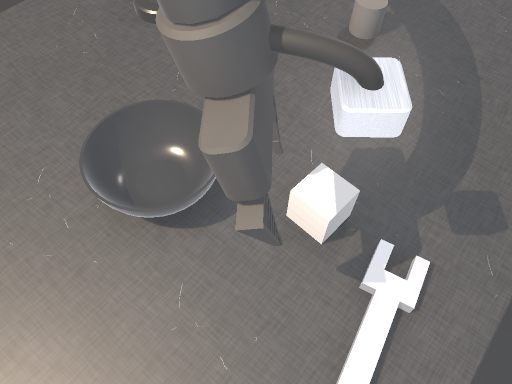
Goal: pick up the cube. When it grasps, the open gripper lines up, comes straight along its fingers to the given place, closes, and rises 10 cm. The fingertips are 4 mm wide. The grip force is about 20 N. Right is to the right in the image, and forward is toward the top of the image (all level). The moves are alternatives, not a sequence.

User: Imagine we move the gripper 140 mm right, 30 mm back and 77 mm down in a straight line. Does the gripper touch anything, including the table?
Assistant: No.

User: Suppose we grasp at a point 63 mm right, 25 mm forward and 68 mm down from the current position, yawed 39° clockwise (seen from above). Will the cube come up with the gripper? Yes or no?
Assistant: Yes

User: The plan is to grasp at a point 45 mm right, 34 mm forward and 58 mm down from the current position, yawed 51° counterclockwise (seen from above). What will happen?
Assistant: It's held firmly, and lifts cleanly.

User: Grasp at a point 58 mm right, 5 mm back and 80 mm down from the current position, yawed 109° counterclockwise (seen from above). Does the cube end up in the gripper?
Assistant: No

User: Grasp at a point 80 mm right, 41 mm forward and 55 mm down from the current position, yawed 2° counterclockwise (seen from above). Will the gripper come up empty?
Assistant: Yes

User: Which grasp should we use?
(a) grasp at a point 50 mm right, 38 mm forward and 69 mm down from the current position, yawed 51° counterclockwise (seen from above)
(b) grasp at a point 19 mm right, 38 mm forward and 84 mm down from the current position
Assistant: (a)
